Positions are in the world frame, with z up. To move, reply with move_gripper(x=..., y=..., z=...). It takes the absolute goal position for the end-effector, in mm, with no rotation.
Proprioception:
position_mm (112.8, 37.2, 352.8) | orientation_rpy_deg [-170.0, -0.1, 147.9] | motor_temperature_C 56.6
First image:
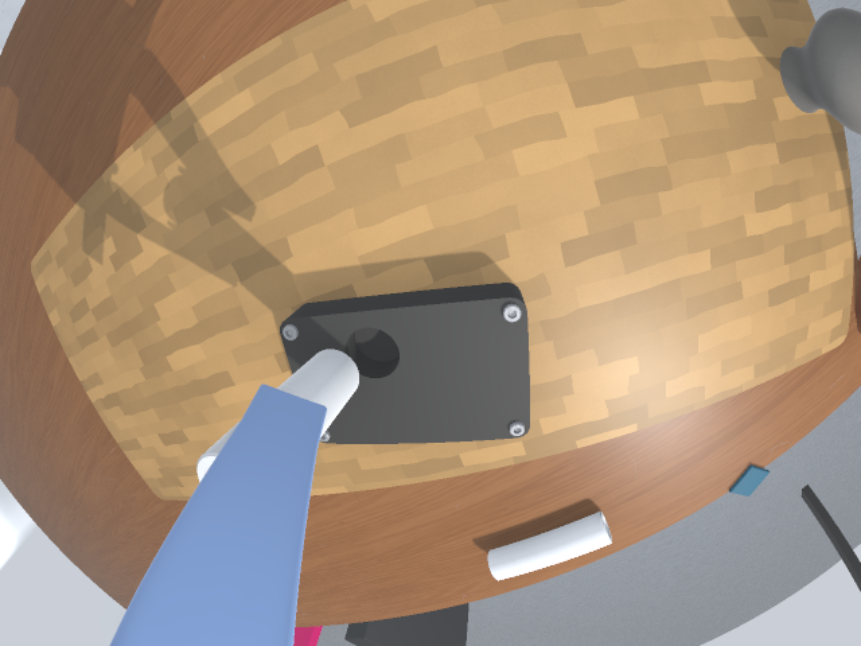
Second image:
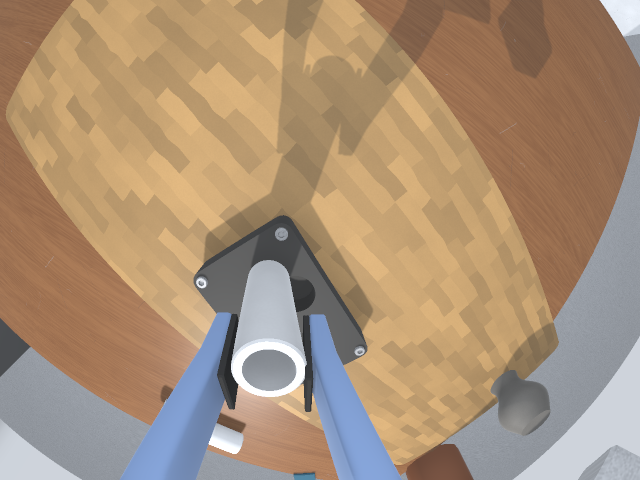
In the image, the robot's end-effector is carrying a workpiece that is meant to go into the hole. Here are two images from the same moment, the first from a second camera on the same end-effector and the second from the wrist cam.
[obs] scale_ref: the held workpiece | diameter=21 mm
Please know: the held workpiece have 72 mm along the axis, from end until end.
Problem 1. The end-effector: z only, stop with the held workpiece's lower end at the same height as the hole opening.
move_gripper(x=112.8, y=37.2, z=348.4)
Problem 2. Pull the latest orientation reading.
[-170.0, -0.1, 147.9]
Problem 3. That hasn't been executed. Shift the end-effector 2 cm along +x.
move_gripper(x=132.8, y=37.2, z=352.8)
